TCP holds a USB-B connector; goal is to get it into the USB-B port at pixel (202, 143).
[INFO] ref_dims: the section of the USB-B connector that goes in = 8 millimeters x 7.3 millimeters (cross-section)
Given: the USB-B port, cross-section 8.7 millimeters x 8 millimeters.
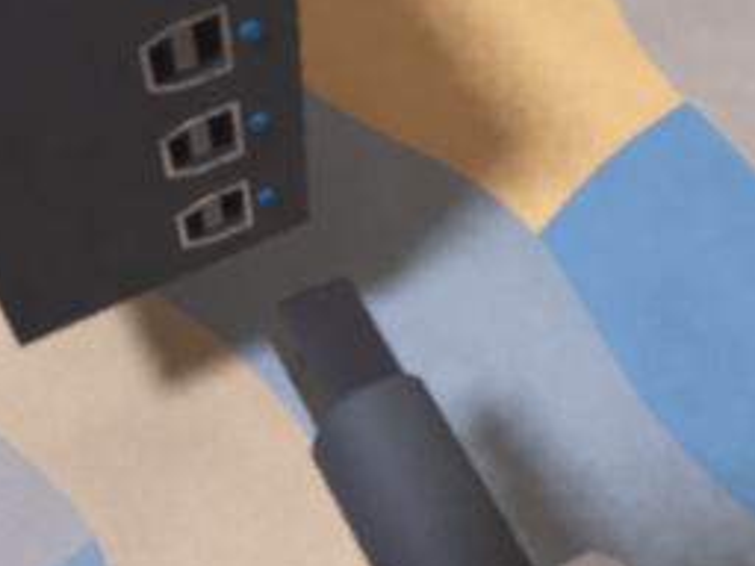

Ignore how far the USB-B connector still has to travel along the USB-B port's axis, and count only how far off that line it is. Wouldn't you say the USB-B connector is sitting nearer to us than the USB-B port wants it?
Yes

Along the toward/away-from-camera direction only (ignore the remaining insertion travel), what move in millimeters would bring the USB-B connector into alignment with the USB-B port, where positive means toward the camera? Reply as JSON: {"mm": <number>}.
{"mm": -6.0}

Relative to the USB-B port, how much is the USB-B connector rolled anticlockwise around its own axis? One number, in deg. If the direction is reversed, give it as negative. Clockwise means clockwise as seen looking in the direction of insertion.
-14.0

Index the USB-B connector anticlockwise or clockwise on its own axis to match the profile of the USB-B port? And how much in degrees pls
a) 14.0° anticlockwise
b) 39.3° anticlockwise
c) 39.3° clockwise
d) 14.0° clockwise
a

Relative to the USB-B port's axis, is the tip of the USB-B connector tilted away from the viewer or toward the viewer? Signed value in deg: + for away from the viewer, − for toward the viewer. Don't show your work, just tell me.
0.0
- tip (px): [305, 308]
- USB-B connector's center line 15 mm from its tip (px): [379, 441]
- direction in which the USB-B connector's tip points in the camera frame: [-0.46, -0.76, 0.47]
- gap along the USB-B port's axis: 26.0 mm
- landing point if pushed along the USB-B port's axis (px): [194, 111]
